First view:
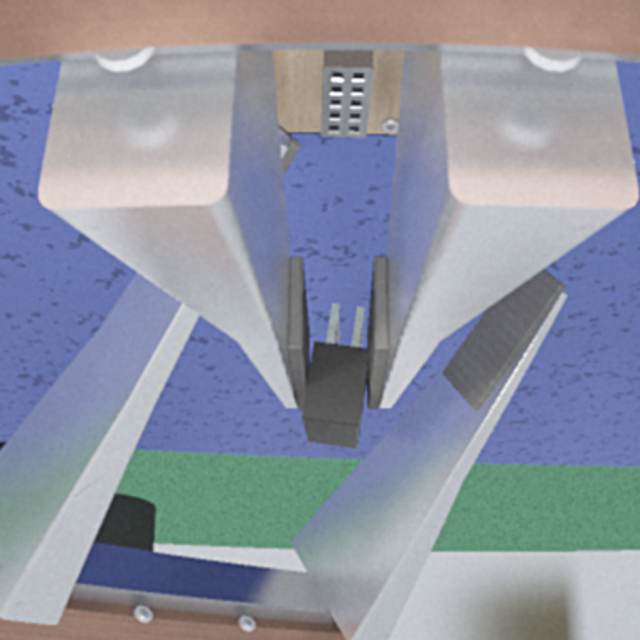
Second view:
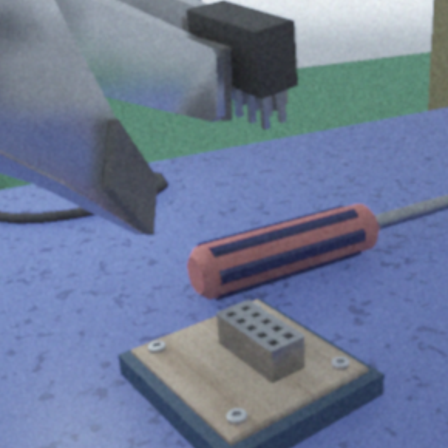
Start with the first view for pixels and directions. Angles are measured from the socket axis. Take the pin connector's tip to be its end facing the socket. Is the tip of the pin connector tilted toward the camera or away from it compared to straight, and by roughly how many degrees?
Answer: Toward the camera, 8°
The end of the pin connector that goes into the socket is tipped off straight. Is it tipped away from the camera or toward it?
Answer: toward
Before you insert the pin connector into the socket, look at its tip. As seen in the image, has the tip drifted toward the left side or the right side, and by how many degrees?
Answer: The right side, 9 degrees
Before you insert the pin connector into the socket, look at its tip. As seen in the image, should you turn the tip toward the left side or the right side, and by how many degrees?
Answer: The left side, 9 degrees
